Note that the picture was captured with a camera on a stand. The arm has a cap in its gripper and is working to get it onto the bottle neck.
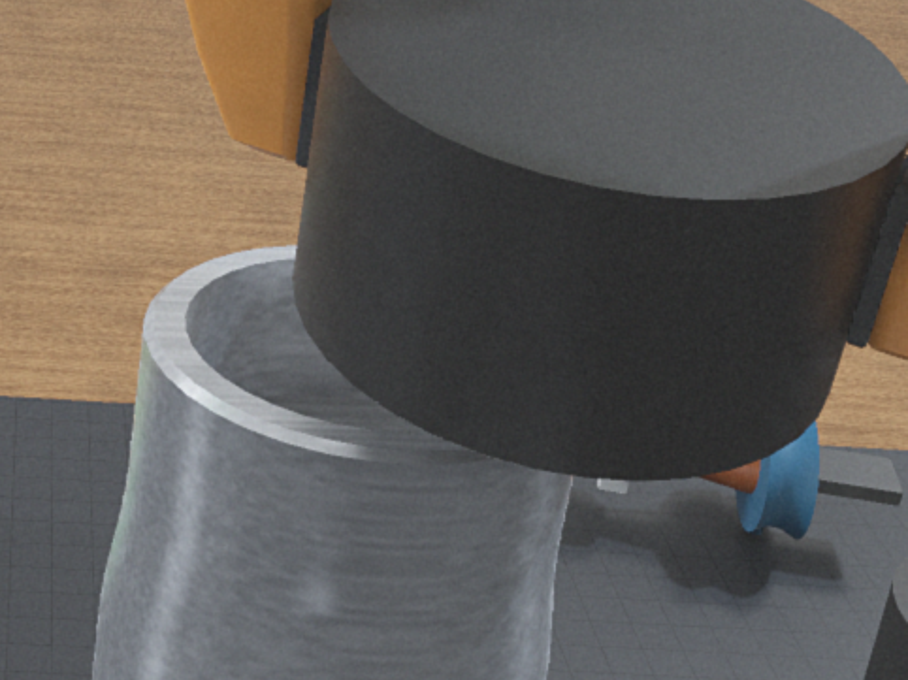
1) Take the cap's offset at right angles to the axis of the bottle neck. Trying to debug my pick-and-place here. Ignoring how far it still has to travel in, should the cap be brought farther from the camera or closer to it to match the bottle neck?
Farther

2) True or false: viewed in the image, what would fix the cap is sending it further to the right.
False

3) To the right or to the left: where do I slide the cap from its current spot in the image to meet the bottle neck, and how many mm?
To the left, 18.8 mm

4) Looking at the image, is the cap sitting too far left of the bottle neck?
No

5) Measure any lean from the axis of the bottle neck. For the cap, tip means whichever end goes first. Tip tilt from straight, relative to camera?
7.4° away from the camera.

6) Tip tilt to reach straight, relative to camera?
7.4° toward the camera.

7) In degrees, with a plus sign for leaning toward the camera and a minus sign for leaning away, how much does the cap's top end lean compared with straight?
+7.4°
